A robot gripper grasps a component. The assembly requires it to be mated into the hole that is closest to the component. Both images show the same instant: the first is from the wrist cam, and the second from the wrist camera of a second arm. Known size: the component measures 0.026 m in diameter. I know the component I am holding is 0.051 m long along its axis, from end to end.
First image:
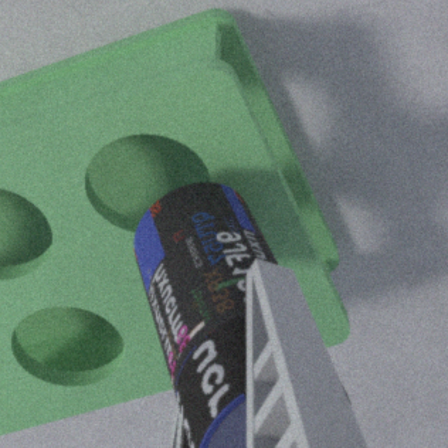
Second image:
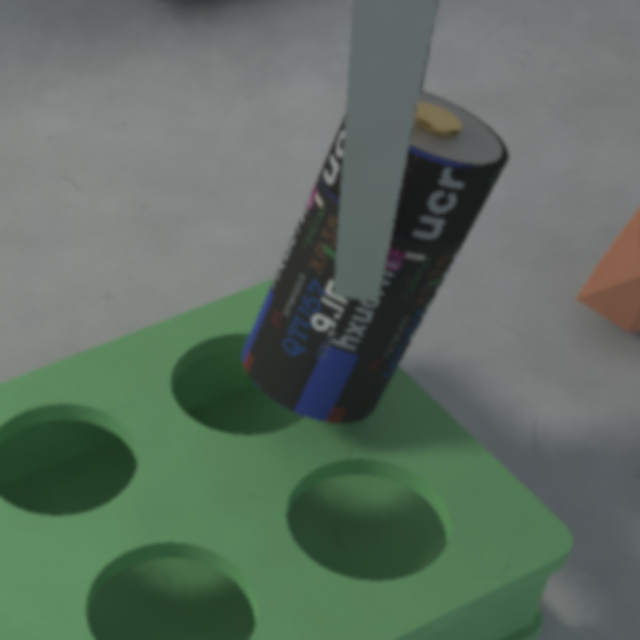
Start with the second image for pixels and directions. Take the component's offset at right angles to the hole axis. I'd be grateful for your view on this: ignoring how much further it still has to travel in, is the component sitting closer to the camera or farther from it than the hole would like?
closer
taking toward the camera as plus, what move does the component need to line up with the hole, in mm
-4.3 mm
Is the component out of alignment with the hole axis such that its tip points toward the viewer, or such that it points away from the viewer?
Toward
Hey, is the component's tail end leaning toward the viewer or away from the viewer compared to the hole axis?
Away
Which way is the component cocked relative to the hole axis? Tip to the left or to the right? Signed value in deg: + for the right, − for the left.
-16.4
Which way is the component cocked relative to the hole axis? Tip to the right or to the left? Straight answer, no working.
Left
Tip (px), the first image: x=193, y=233
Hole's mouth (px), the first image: x=148, y=185
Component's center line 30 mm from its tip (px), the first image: x=237, y=342
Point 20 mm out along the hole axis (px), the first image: x=137, y=257
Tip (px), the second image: x=309, y=378
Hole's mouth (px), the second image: x=244, y=382
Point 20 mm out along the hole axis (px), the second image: x=251, y=297
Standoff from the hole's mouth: 6.3 mm
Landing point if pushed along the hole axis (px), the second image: x=306, y=403
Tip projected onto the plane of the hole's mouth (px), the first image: x=194, y=211
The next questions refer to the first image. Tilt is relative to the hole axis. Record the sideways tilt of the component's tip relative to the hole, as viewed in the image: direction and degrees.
Left, 17.7°
